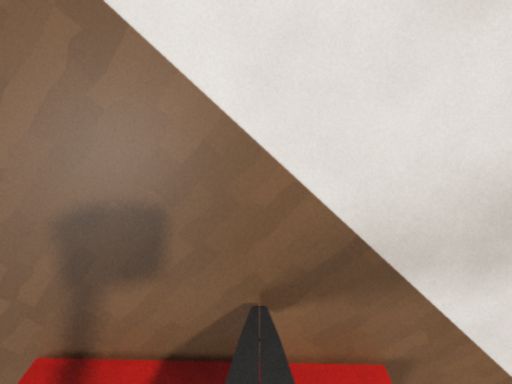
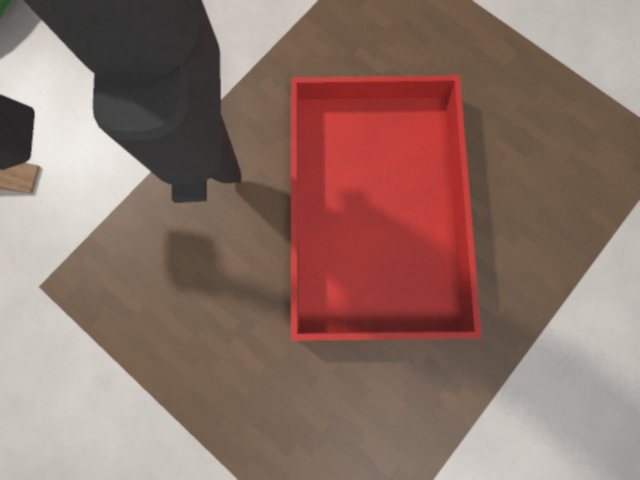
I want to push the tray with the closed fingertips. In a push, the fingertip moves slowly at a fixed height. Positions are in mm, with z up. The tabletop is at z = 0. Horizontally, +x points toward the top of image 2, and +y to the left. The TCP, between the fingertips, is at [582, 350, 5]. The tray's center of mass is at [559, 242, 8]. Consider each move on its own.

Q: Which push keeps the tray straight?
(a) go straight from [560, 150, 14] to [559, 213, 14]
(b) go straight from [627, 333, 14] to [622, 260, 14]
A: (a)

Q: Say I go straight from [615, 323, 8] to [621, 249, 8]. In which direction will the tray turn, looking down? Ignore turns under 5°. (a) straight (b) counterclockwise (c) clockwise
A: c

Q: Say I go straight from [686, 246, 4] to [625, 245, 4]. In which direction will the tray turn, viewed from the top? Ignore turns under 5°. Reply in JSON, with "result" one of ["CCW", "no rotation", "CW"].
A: {"result": "no rotation"}
